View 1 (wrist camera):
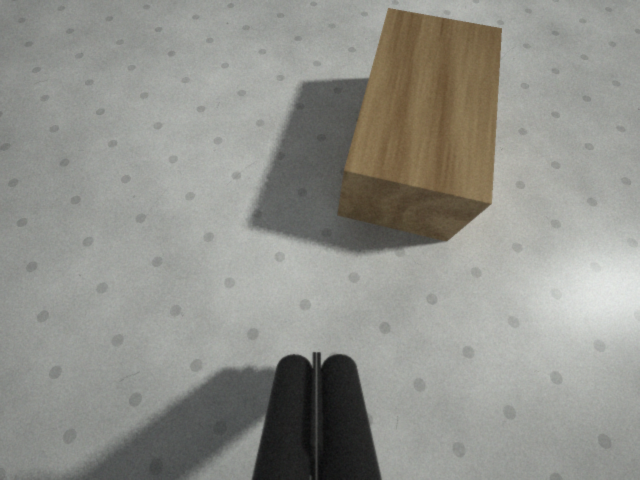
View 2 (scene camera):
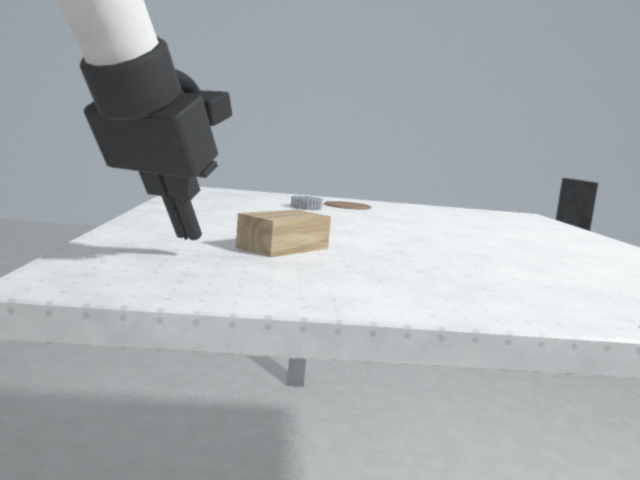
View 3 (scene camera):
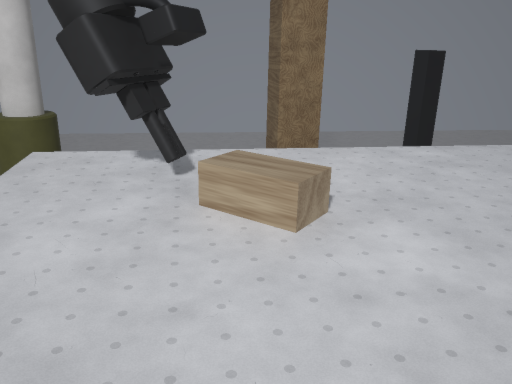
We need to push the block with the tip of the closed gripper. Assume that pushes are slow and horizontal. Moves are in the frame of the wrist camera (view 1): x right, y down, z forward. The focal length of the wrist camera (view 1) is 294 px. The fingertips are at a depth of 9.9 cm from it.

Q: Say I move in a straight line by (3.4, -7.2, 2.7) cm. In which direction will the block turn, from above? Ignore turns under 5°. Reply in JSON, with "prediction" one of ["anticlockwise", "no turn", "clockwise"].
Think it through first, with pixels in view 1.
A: The push goes from (316, 370) to (397, 175).
In view 1, it goes mostly up.
The center of mass is at (417, 124).
The push's line passes through the center of mass.
Pushing up, through the center of mass, slides it with almost no turn.
Answer: {"prediction": "no turn"}
